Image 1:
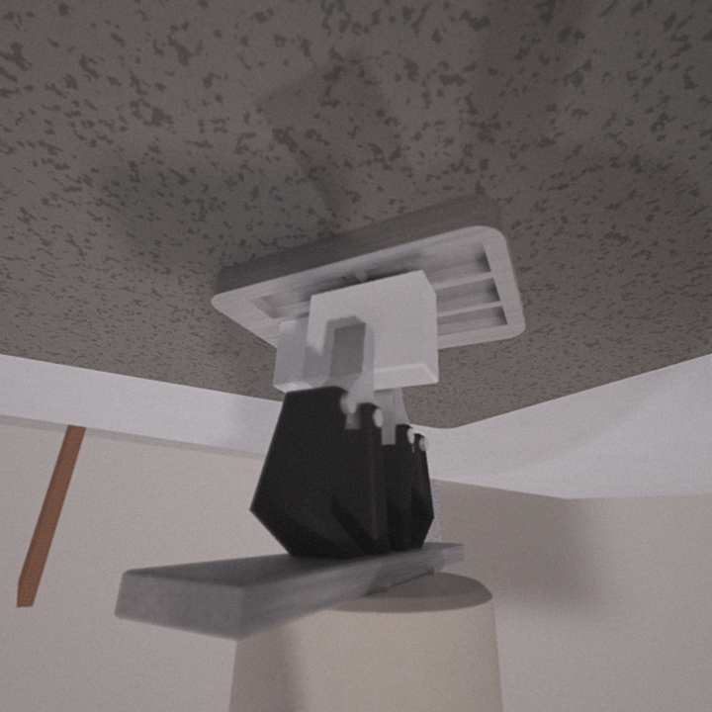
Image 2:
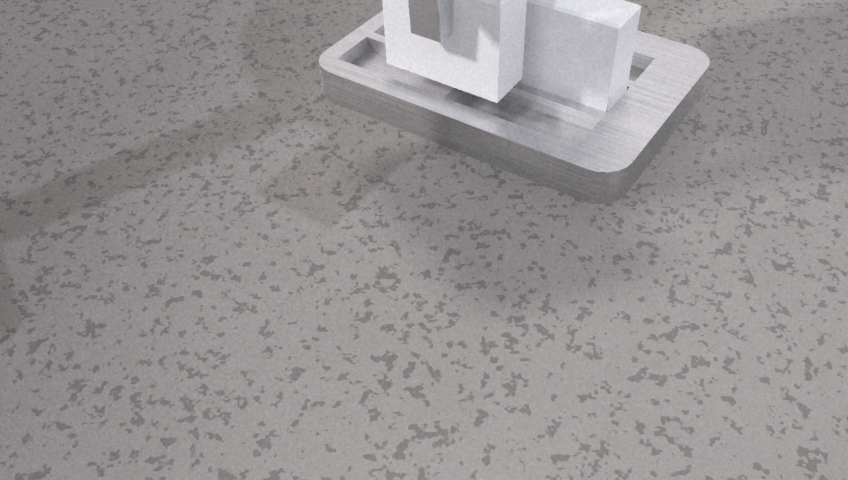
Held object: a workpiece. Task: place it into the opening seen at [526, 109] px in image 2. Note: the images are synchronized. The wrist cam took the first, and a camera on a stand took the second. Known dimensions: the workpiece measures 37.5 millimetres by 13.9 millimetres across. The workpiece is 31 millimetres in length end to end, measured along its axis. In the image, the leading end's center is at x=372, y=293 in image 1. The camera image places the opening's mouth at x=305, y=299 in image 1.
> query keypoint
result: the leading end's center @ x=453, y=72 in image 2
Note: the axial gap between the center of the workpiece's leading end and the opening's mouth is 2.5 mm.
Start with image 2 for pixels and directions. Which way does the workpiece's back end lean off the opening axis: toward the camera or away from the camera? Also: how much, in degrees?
Toward, 2 degrees
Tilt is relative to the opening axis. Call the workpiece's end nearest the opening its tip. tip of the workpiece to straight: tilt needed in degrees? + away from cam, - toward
-2°
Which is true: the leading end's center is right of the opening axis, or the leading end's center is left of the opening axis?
Left
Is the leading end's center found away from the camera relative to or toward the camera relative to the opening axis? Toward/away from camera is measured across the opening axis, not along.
Away
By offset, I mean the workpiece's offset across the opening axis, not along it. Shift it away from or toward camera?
Toward
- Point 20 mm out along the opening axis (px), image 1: x=299, y=352
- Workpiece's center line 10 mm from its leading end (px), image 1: x=371, y=320
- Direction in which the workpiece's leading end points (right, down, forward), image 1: [0.05, -0.91, 0.42]
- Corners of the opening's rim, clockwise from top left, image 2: x=453, y=101, x=481, y=76, x=601, y=118, x=577, y=146
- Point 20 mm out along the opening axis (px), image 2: x=531, y=46
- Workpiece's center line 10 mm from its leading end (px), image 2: x=453, y=42
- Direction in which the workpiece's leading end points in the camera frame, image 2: [0.03, 0.71, 0.71]
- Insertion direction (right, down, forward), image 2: [0.01, 0.73, 0.69]
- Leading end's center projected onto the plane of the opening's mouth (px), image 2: x=453, y=80
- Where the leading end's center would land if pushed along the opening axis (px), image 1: x=372, y=286
